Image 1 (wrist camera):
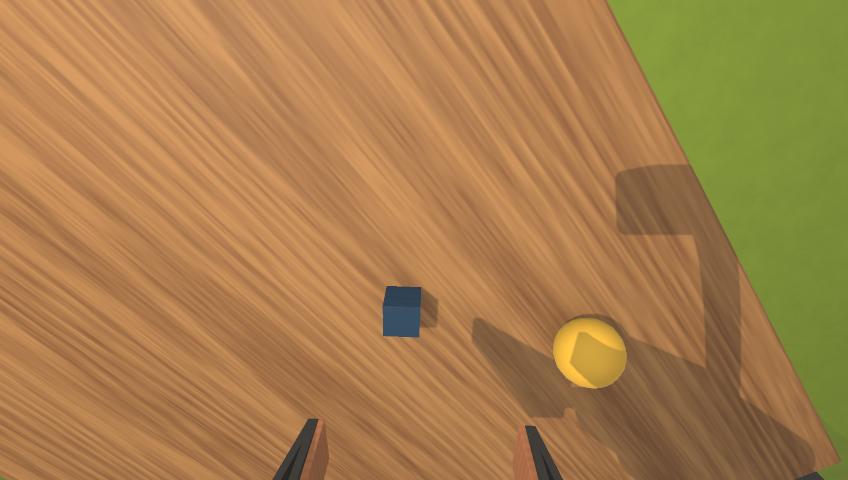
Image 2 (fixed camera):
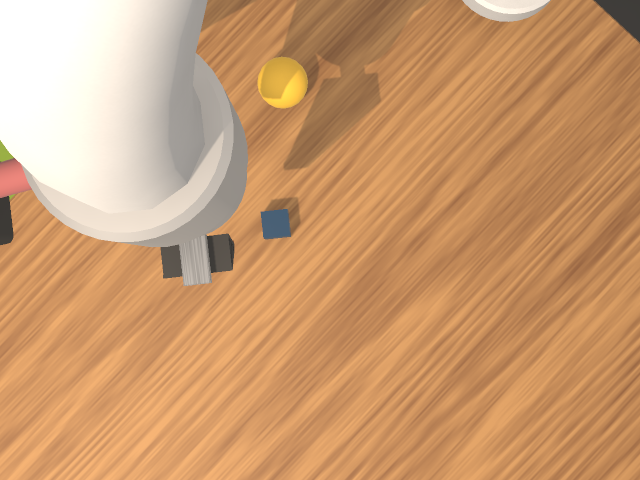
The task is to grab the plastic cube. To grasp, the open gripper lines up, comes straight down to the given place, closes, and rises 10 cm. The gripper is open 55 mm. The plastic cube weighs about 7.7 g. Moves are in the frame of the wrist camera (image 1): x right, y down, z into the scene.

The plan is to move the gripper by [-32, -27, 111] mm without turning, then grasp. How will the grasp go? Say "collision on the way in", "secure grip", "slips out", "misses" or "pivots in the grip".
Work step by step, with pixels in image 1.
Open fingertips: [319, 294] and [414, 297]
Their height above the table: 6 mm
Way in: a finger hits the plastic cube at [414, 323].
Answer: collision on the way in

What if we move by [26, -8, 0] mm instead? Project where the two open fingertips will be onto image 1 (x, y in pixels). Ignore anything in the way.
[417, 411] and [604, 417]

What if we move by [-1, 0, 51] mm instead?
[355, 377] and [484, 381]

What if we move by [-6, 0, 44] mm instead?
[340, 383] and [475, 387]
